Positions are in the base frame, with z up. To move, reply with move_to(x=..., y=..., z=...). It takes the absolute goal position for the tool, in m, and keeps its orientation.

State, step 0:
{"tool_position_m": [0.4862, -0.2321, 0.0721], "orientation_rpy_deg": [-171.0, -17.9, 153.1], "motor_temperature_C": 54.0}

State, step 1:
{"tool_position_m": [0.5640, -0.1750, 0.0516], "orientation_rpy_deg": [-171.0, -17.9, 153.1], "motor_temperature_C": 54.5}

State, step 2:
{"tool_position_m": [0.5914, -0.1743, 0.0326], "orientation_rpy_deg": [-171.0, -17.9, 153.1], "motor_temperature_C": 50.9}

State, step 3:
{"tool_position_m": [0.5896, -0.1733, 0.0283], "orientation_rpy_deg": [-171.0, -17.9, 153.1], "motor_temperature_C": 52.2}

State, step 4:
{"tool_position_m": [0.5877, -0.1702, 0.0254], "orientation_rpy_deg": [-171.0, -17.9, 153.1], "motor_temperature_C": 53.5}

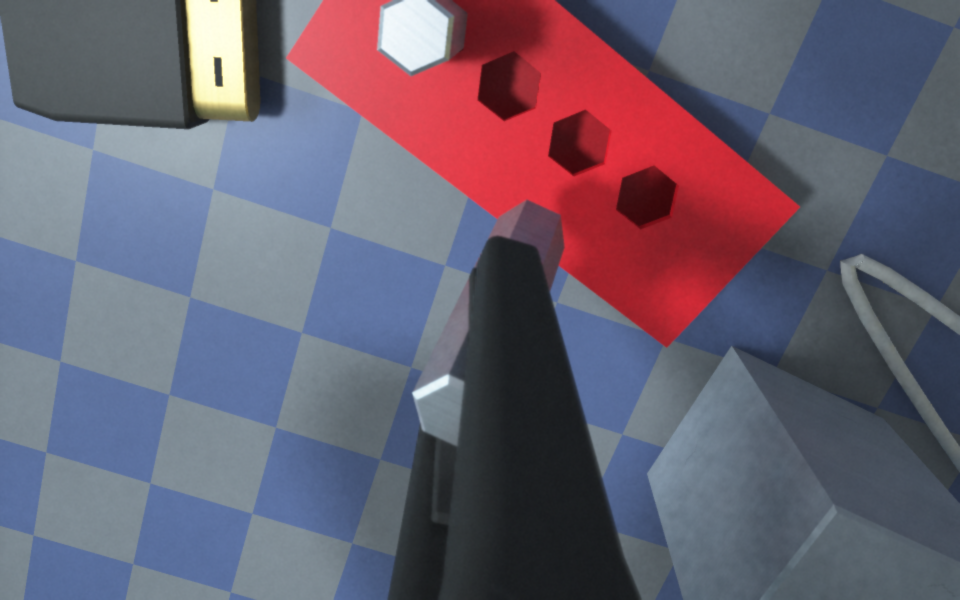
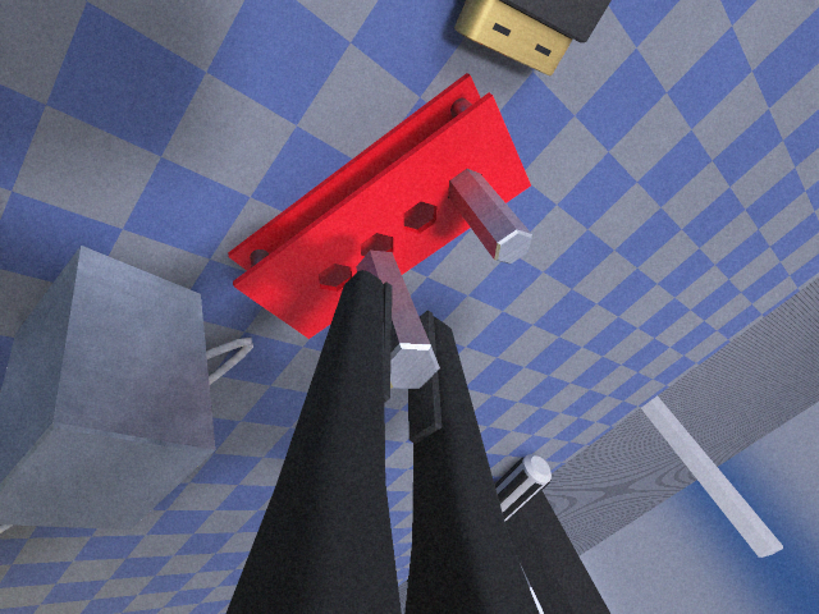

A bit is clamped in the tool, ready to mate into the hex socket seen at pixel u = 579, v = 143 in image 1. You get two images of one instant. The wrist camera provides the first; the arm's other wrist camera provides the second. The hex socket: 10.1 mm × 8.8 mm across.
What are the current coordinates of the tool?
[0.5877, -0.1702, 0.0254]

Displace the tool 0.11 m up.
move_to(x=0.5877, y=-0.1702, z=0.1354)

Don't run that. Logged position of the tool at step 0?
[0.4862, -0.2321, 0.0721]
